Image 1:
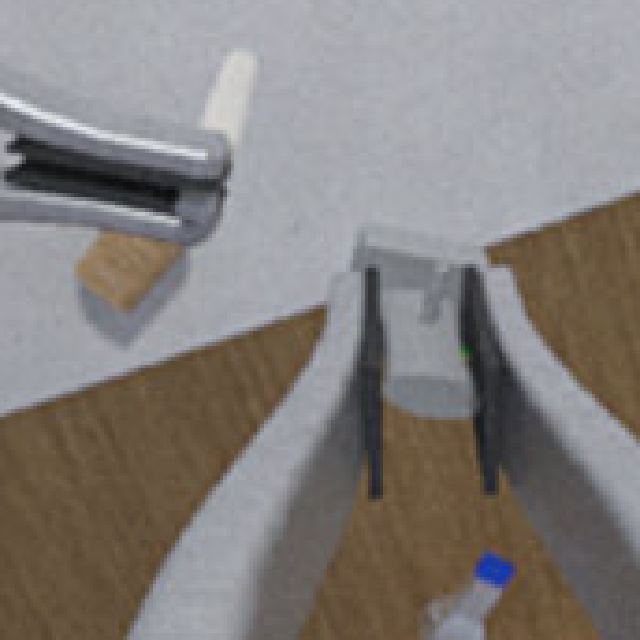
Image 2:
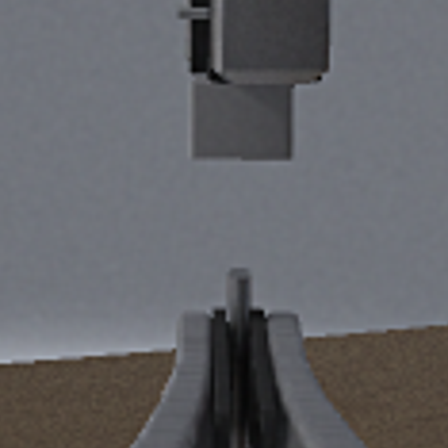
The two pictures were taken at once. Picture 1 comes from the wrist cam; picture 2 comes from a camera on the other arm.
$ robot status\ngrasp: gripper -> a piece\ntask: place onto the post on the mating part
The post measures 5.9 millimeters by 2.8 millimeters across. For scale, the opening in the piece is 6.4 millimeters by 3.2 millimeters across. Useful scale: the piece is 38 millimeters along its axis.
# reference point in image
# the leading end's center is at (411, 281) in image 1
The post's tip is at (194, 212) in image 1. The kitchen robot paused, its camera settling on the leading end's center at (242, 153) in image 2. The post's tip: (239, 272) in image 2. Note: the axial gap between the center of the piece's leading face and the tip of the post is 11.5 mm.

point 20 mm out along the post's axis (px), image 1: (180, 257)
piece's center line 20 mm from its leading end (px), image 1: (421, 336)
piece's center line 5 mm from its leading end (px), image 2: (242, 119)
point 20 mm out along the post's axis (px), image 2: (242, 112)
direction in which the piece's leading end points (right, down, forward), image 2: [-0.01, 0.98, 0.17]
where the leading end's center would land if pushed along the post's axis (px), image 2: (240, 231)
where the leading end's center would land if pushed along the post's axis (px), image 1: (406, 255)
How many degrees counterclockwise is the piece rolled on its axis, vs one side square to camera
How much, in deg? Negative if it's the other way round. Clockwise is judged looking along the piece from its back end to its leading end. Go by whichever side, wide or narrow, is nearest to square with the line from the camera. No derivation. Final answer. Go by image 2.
-2
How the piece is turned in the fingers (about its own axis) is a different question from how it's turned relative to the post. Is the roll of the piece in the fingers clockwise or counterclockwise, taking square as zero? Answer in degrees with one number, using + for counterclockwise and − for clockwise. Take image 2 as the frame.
-16
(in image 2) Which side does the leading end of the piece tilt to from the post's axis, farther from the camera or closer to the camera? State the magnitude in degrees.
0 deg
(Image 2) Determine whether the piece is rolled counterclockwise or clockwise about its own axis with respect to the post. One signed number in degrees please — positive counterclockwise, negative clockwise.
1
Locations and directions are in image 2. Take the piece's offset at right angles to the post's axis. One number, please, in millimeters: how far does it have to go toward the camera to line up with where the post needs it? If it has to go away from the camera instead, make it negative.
+31.8 mm
